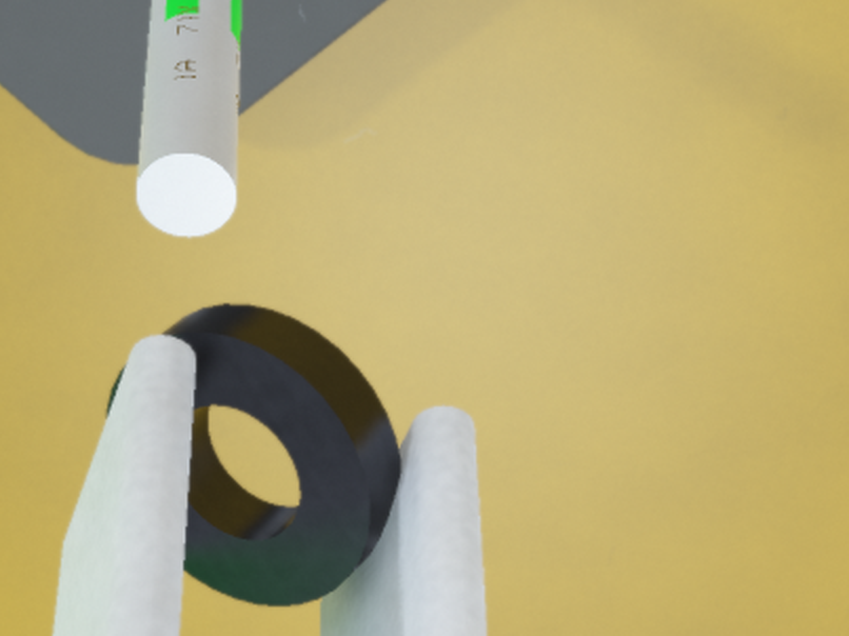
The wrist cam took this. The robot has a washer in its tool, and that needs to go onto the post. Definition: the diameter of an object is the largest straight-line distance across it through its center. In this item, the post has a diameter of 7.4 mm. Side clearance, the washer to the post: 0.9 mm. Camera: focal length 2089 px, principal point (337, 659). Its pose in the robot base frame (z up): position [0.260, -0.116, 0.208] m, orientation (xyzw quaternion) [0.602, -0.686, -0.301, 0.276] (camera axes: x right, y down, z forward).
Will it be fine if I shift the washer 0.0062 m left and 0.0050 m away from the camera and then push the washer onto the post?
Not yet. Swing the washer's rear end 30° right and 10° away from the camera, pivoting on its leading end. Then make that move, and push it straight on.
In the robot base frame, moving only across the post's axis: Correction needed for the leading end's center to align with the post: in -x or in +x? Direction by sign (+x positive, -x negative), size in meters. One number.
-0.0038
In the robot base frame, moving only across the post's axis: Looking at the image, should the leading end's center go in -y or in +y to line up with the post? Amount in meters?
0.0071 m +y
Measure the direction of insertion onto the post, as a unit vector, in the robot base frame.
[0.00, 0.00, -1.00]
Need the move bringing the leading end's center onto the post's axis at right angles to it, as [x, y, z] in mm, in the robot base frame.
[-3.8, 7.1, 0.0]
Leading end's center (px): (271, 441)
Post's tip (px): (186, 195)
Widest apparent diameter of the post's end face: 100 px
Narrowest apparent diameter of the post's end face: 82 px
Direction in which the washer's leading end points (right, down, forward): [0.48, -0.52, 0.70]
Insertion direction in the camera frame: [-0.02, -0.74, 0.67]
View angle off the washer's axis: 42°
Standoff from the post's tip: 0.0322 m
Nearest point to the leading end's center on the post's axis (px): (170, 496)
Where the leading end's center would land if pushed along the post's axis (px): (273, 141)
